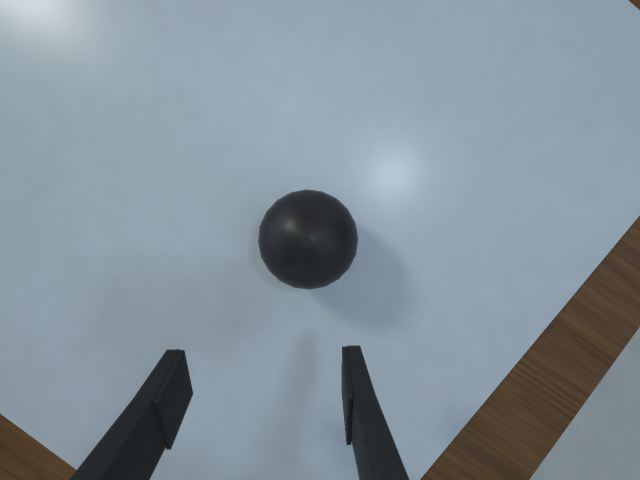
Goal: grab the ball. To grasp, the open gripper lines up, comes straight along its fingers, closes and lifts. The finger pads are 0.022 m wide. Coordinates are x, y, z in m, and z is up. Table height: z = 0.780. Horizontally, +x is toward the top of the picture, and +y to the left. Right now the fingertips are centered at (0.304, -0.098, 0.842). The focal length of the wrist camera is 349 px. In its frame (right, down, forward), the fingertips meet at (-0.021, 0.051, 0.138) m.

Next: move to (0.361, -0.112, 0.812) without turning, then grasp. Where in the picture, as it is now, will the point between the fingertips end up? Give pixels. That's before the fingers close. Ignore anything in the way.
(303, 226)

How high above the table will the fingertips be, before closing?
0.032 m

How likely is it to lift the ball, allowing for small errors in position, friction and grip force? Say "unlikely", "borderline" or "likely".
likely

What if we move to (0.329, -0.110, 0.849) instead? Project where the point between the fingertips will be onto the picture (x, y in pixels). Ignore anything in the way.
(296, 312)

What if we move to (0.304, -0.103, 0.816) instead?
(285, 347)
